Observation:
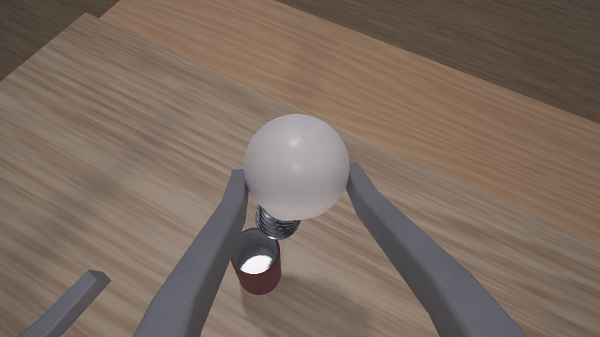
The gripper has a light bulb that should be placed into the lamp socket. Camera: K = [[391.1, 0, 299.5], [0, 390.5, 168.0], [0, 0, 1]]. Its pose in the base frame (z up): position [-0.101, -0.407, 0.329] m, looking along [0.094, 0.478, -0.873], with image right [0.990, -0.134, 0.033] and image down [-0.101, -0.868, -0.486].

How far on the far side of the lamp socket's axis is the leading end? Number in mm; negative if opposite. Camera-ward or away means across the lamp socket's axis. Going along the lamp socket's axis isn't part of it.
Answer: 10.0
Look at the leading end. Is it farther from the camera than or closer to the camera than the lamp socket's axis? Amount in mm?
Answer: Farther, 10.0 mm
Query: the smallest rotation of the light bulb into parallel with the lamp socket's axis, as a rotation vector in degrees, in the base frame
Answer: [3, -11, 0]
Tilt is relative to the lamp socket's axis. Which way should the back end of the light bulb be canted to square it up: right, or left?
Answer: It should be canted left.
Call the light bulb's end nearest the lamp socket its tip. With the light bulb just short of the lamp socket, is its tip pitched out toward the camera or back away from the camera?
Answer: Out toward the camera
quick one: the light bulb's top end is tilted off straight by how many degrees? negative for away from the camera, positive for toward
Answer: -3°
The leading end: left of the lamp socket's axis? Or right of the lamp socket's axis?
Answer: Right
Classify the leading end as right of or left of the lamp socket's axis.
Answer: Right
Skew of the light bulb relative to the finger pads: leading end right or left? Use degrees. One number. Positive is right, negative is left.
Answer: -12
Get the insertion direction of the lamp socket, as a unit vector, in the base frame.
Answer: [0.00, 0.00, -1.00]
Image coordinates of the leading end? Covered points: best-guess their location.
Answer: [276, 220]
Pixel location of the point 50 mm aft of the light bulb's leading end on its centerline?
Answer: [294, 173]
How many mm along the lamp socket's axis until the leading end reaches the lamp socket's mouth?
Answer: 19.8 mm
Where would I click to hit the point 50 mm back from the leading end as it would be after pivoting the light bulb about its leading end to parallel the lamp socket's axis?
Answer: [274, 180]
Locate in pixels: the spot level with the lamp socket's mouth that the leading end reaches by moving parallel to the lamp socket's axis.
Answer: [277, 232]
